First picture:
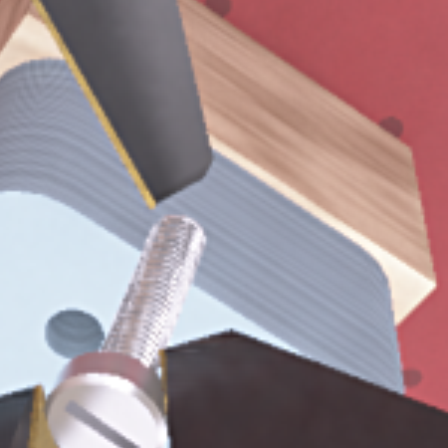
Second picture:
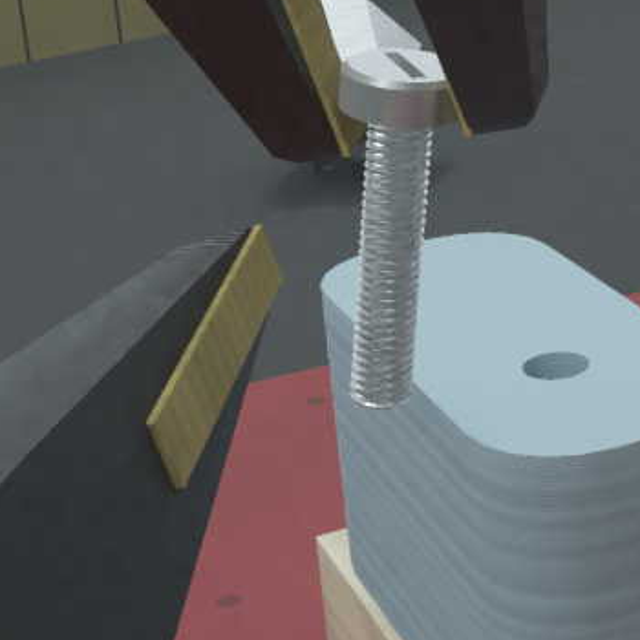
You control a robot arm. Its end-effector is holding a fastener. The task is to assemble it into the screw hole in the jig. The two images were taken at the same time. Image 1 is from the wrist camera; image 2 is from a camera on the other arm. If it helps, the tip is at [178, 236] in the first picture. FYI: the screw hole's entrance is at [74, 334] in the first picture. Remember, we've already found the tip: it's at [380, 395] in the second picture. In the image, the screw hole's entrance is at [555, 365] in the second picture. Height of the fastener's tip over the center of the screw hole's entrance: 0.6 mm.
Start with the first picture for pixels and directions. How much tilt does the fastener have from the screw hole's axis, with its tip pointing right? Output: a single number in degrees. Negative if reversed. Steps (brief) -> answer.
Tip at [178, 236]
30 mm back along its center line: [111, 406]
If it were straight, that would be at [165, 400]
The difference has a component of 52.4 px left
At about 10.96 px/mm, that's 52.4 / 10.96 = 4.8 mm
Its rear end leans asin(4.8 / 30) = 9° that way, so its tip points right
So: 9
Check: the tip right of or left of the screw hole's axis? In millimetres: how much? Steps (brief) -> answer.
Tip at [178, 236], screw hole at [74, 334]
Gap along the axis ≈ 0.6 mm
Pushed straight in, it lands at [179, 233]
Its miss has a component of 90.5 px right
Scale that way ≈ 9.09 px/mm
Offset = 90.5 / 9.09 = 10.0 mm
So: right, 10.0 mm
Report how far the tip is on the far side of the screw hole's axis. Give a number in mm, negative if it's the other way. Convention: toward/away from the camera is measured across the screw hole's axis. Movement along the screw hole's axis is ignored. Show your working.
The first picture: tip at [178, 236], screw hole at [74, 334]
The second picture: tip at [380, 395], screw hole at [555, 365]
Let g be the gap along the axis, d the offset away from the first picture's camera, and s the offset to the right in the first picture
s ≈ 10.0 mm
In the first picture it looks -12.3 mm out along the axis: 0.56 g + 0.83 d - 0.04 s = -12.3
In the second picture it looks -1.5 mm out along the axis: 0.92 g + 0.31 d + 0.25 s = -1.5
Solving: g = 0.6 mm, d = -14.8 mm
So: -14.8
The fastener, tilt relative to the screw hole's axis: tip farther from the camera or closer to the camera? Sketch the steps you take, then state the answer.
If it were straight, the fastener would be seen about 30° from end-on
It's seen about 34° from end-on
Its rear end leans 34 - 30 = 4° farther from the camera, so its tip points closer to the camera
So: closer
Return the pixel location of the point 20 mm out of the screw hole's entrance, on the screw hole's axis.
[55, 442]
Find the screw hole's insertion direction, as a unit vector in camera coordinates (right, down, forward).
[0.08, -0.55, 0.83]
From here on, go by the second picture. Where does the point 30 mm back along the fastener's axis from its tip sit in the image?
[402, 99]
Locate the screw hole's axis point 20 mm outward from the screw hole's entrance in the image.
[541, 174]
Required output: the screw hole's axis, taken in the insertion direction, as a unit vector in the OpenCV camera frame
[0.05, 0.97, 0.25]
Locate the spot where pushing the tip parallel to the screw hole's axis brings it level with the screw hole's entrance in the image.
[380, 401]
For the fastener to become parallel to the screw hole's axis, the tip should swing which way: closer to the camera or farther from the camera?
closer
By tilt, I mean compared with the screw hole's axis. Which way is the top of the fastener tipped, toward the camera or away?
toward
